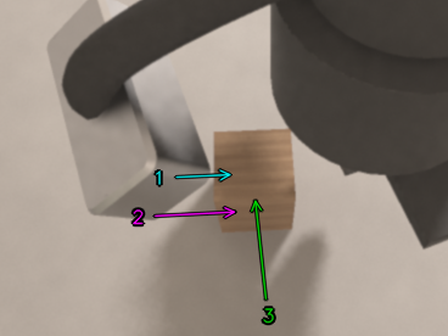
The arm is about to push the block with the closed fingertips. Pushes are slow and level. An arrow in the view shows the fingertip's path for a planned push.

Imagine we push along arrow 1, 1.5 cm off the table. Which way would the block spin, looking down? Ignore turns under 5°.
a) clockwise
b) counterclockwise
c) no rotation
a
